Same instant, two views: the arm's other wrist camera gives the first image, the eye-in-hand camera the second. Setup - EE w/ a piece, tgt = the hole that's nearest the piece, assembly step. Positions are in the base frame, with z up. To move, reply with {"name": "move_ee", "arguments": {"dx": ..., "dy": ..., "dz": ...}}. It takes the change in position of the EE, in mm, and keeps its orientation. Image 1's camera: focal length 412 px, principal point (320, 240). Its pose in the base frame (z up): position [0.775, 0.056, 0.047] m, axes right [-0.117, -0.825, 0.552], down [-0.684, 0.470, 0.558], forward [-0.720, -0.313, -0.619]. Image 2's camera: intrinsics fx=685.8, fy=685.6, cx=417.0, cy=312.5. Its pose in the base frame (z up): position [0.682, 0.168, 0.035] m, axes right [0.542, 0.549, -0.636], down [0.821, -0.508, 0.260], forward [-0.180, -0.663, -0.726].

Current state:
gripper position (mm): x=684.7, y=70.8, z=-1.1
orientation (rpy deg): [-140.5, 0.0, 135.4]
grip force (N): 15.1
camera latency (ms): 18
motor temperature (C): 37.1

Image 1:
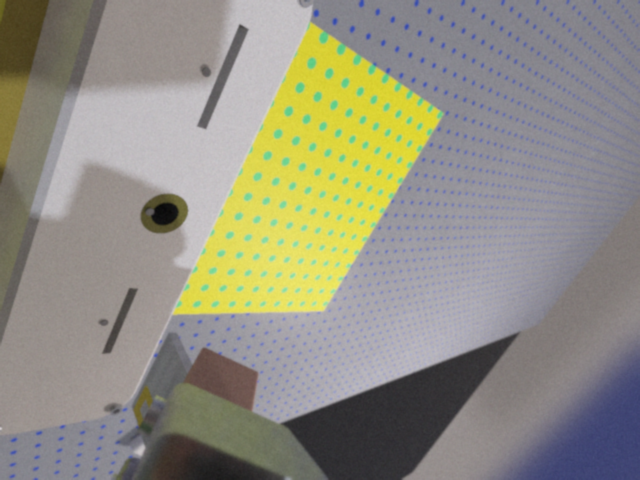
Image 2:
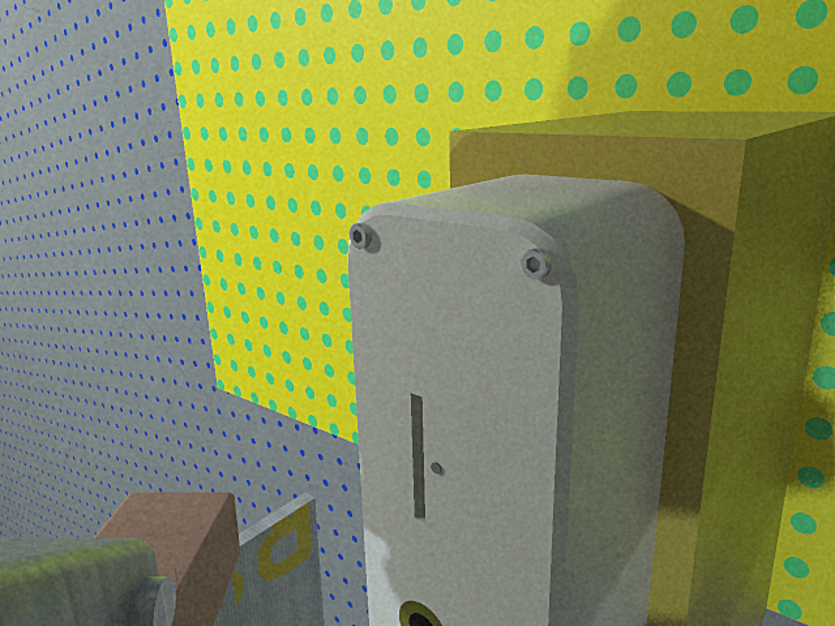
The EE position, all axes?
x=684.7, y=70.8, z=-1.1

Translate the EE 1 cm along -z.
{"name": "move_ee", "arguments": {"dx": 0.0, "dy": 0.0, "dz": -10.0}}

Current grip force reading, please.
15.1 N
